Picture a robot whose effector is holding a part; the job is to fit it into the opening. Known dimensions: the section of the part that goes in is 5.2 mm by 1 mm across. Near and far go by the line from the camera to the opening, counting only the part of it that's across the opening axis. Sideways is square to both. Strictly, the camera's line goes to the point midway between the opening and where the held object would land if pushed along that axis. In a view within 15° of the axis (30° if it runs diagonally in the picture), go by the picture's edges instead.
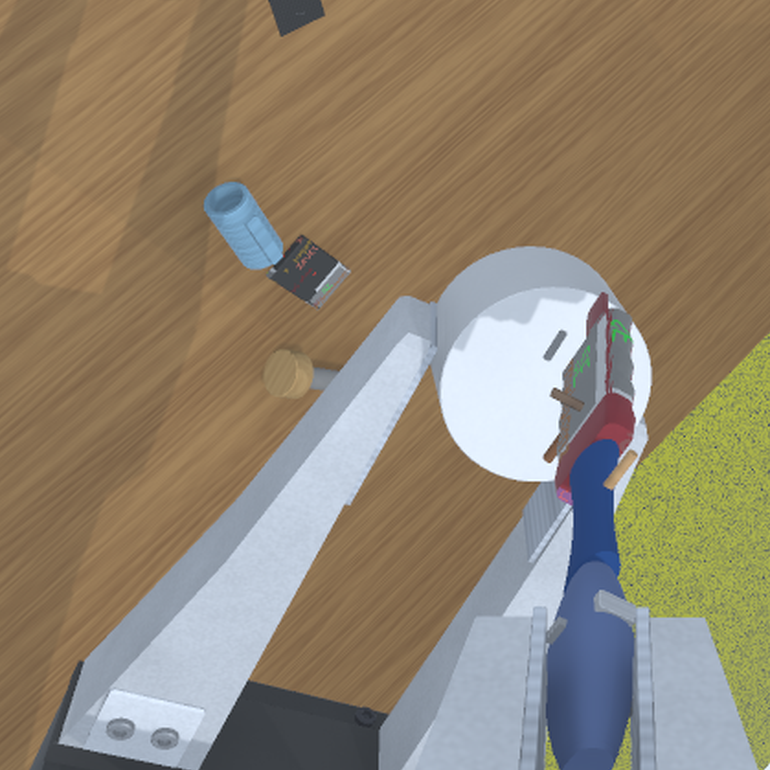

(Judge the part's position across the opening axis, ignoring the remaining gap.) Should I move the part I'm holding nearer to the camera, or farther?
I should move it farther.
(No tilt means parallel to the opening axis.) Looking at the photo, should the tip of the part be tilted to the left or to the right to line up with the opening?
To the left.
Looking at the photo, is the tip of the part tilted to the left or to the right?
To the right.
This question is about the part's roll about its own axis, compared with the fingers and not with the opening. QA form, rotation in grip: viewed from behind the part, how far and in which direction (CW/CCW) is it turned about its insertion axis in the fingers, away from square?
30.5° CW
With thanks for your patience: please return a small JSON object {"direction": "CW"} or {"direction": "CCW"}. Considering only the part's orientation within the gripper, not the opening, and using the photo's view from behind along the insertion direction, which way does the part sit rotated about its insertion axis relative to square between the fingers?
{"direction": "CW"}
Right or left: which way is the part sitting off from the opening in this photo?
right
